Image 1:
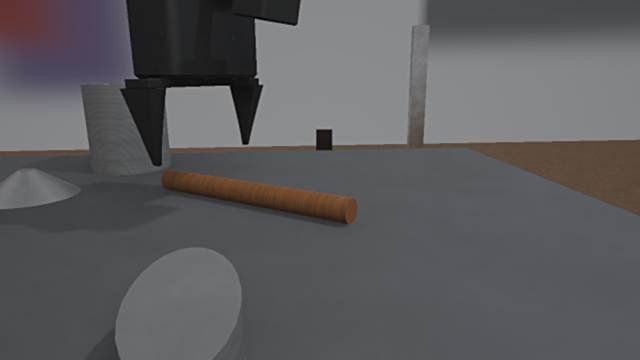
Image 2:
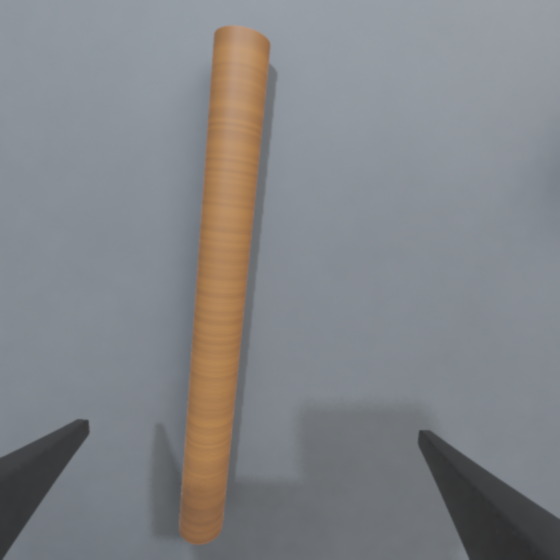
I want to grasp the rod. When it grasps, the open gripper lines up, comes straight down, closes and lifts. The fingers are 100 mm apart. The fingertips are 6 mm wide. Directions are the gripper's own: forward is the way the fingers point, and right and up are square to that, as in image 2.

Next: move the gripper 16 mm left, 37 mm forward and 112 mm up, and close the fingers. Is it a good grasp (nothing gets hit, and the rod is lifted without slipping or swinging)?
Yes
